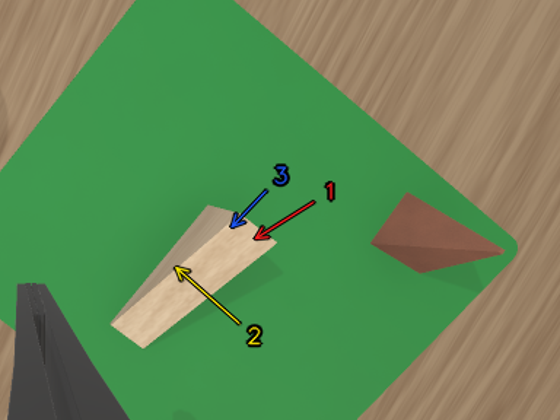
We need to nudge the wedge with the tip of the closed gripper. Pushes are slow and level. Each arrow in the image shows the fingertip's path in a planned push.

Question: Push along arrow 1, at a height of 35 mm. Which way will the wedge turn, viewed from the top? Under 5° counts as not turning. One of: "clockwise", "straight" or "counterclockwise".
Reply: straight
